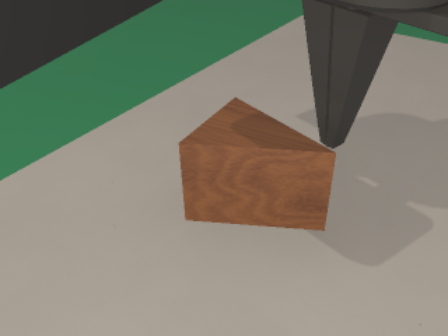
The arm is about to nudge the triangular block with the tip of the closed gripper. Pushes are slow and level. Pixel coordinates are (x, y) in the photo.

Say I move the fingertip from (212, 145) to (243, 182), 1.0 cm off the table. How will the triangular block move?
It slides, and turns clockwise by about 20° (seen from above).
